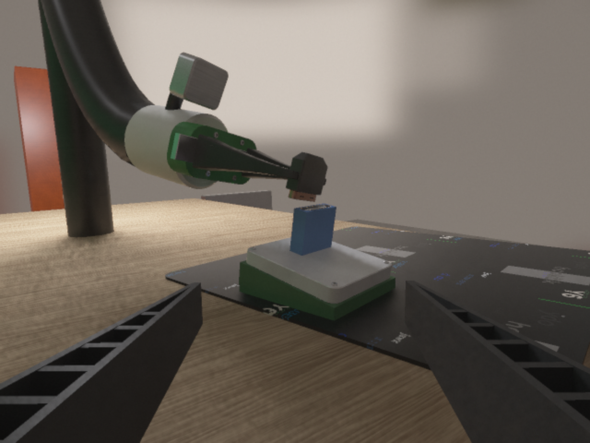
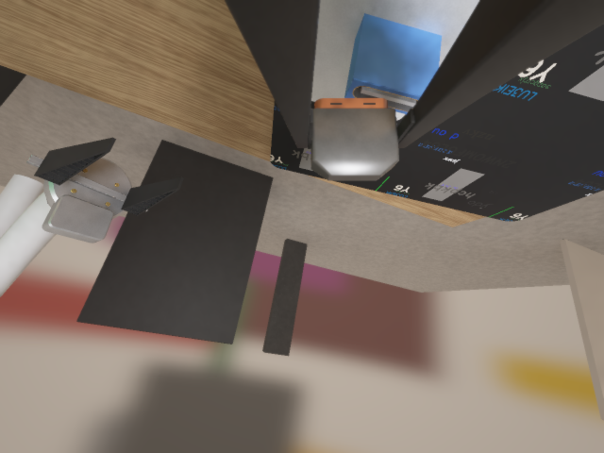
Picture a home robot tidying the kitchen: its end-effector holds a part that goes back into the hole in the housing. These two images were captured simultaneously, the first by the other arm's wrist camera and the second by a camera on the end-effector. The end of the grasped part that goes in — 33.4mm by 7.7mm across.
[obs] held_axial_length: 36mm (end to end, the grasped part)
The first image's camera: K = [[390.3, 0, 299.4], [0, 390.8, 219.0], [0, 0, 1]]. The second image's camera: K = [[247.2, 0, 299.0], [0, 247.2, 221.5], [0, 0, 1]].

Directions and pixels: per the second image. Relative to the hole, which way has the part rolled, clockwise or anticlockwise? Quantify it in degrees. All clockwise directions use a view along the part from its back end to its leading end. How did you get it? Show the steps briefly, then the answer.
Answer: Across its leading end, its midline runs from (314, 103) to (386, 103)
Matched to the hole, that would run from (315, 100) to (385, 106)
So it's rolled about 7° anticlockwise
Answer: 7° anticlockwise
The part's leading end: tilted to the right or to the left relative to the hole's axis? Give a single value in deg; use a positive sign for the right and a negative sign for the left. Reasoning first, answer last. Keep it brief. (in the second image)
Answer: Leading end at (350, 103)
30 mm back along its center line: (353, 165)
If it were straight, that would be at (340, 163)
The difference has a component of 12.8 px to the right
At about 2.32 px/mm, that's 12.8 / 2.32 = 5.5 mm
Its back end leans asin(5.5 / 30) = 11° that way, so its leading end points to the left
Answer: -11
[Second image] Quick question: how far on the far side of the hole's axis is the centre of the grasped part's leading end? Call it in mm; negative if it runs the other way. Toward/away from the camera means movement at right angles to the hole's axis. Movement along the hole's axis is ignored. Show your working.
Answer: The second image: leading end at (350, 103), hole at (387, 99)
The first image: leading end at (301, 199), hole at (315, 207)
Let g be the gap along the axis, d the offset away from the second image's camera, and s the offset to the right in the second image
s ≈ -16.5 mm
In the second image it looks 1.5 mm out along the axis: 0.77 g + 0.63 d + 0.05 s = 1.5
In the first image it looks -11.7 mm across the axis (right is positive): 0.93 d + 0.37 s = -11.7
Solving: g = 7.9 mm, d = -6.0 mm
Answer: -6.0
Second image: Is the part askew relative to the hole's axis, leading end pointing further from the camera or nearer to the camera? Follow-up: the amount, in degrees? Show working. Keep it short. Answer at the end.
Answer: Leading end at (350, 103)
30 mm back along its center line: (353, 165)
If it were straight, that would be at (340, 163)
The difference has a component of 1.9 px further from the camera
At about 1.05 px/mm, that's 1.9 / 1.05 = 1.8 mm
Its back end leans asin(1.8 / 30) = 3° that way, so its leading end points nearer to the camera
Answer: 3° nearer
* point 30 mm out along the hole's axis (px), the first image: (320, 171)
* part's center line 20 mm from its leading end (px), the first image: (307, 175)
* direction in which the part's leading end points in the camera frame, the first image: [-0.23, 0.97, 0.12]
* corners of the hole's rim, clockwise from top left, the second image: (357, 84), (426, 102), (416, 113), (351, 96)
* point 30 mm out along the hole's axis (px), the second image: (379, 157)
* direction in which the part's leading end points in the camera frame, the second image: [0.00, -0.98, 0.17]
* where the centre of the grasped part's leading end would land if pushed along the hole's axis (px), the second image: (353, 88)
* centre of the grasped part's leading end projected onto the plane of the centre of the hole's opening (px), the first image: (300, 209)
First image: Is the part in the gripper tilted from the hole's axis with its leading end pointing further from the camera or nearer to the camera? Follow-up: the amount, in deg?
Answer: 8° nearer
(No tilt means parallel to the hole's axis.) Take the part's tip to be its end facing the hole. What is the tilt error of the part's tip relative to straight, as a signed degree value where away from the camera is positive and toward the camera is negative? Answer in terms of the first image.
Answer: -8°
